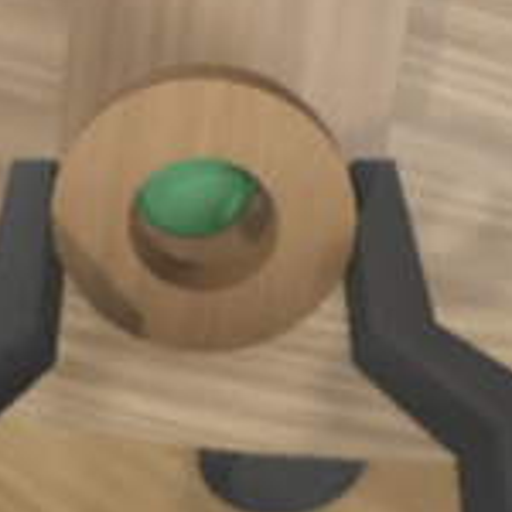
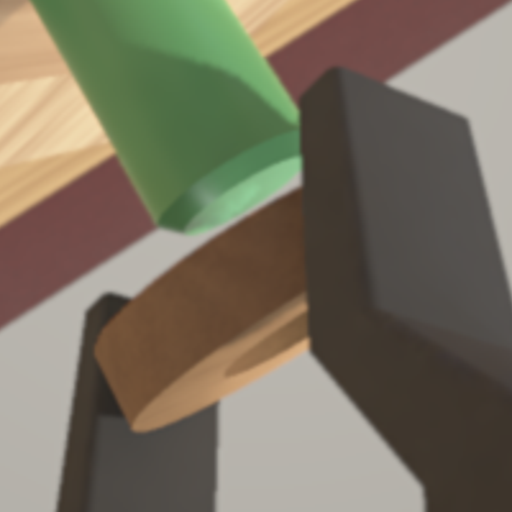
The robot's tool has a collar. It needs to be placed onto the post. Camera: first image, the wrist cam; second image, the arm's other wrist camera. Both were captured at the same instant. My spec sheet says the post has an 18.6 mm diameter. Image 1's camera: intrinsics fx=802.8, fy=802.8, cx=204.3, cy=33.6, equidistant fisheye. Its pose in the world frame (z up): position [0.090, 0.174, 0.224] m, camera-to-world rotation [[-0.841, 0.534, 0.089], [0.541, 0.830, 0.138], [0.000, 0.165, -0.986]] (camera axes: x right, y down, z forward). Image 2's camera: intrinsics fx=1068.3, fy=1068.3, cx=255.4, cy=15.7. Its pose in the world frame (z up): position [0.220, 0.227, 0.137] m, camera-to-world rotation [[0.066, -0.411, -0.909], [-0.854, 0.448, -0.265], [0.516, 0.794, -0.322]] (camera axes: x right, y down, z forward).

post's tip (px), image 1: (192, 186)
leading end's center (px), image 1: (204, 201)
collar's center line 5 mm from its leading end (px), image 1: (203, 217)
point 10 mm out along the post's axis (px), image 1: (191, 212)
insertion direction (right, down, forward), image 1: [0.00, -0.16, 0.99]
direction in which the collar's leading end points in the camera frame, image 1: [0.04, -0.21, 0.98]
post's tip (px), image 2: (245, 196)
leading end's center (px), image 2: (266, 254)
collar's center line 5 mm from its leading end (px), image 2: (291, 297)
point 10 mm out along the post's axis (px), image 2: (297, 281)
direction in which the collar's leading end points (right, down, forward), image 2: [-0.50, -0.78, 0.37]
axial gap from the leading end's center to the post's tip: 6 mm
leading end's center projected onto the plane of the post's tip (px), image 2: (236, 205)
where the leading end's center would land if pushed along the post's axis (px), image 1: (204, 186)
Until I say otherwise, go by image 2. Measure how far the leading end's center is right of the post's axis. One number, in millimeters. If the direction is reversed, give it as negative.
-1
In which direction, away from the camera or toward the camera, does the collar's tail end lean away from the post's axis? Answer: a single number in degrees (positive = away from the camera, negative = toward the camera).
-3
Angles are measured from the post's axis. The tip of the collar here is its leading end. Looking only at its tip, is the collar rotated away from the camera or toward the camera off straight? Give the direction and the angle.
Away from the camera, 3°
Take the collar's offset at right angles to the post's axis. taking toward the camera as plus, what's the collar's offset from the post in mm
-1 mm
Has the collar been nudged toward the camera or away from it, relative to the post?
Away from it
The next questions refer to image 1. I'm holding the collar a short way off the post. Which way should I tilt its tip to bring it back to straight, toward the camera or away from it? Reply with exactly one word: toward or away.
away
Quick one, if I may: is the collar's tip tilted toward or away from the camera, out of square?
Toward
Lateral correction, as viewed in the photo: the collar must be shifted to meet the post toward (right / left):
Left
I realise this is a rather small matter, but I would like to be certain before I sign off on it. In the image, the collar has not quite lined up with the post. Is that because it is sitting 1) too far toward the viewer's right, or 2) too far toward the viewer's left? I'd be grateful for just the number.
1
